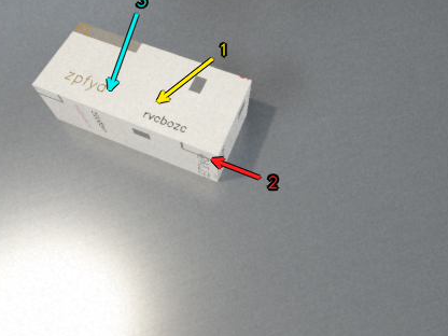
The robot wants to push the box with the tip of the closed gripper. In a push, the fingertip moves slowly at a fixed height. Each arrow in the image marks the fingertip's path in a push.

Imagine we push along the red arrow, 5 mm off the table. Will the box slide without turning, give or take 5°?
Yes
